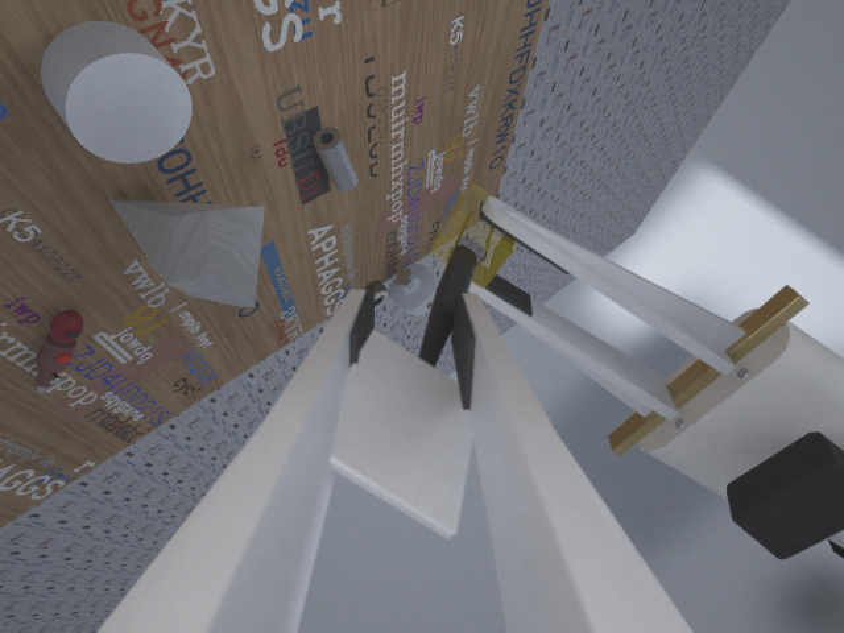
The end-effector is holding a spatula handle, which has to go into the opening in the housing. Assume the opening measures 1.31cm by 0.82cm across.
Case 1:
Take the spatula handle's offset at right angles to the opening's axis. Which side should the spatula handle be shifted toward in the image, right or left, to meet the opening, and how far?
Right, 1 mm
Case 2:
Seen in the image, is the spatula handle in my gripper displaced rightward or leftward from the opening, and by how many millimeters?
Leftward, 1 mm
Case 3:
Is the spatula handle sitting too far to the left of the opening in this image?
Yes
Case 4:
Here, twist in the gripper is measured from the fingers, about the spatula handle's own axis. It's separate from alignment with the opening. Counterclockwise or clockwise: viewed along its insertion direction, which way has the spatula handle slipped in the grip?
It has slipped clockwise in the grip.
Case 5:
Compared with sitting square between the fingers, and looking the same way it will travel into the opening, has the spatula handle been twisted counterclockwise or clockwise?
clockwise
